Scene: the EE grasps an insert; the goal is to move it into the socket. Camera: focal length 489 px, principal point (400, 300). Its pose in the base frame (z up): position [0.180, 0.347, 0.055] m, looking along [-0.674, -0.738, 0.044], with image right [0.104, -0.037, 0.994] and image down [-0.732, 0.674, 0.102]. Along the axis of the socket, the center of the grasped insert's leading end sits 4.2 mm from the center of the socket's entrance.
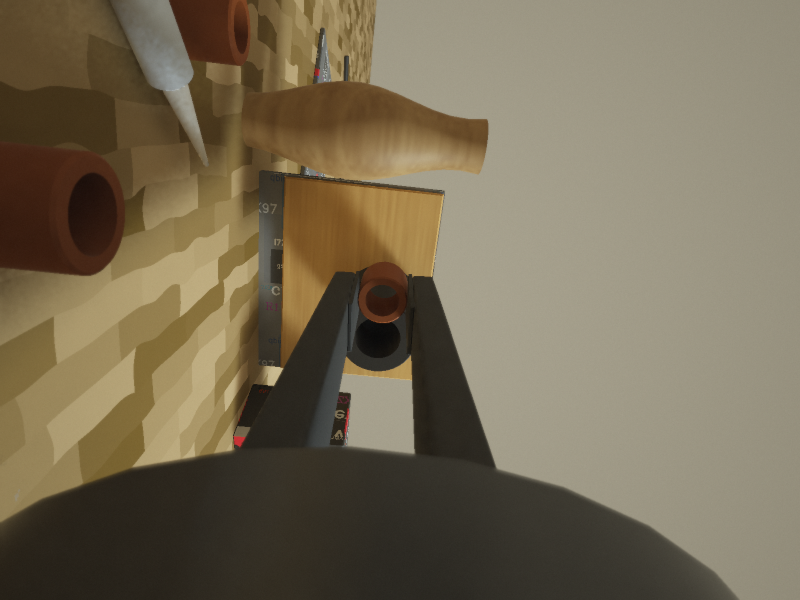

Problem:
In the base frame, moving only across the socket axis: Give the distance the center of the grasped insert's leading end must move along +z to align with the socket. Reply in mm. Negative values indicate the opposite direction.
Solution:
-0.3

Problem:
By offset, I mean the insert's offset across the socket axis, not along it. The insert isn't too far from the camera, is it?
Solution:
No, it isn't.

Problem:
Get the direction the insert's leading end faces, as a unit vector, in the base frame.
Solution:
[-0.35, -0.94, 0.02]

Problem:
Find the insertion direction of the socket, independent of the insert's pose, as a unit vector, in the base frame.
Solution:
[-0.35, -0.94, 0.00]

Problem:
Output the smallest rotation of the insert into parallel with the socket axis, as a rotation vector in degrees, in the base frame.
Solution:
[1, 0, 0]

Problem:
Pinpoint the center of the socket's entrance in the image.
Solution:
(377, 338)

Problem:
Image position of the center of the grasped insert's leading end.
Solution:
(384, 283)

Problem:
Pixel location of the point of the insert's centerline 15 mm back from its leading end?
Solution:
(382, 299)

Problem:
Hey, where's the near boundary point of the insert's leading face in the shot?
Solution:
(386, 261)

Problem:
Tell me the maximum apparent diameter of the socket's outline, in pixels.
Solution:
45 px

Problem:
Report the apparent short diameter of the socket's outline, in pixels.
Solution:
40 px

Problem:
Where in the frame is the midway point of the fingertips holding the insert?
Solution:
(383, 293)

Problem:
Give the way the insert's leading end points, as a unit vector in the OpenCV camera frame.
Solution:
[0.01, -0.38, 0.93]

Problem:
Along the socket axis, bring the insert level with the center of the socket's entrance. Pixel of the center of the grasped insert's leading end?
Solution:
(384, 279)

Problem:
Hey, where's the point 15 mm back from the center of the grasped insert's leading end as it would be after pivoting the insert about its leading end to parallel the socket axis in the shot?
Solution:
(383, 299)
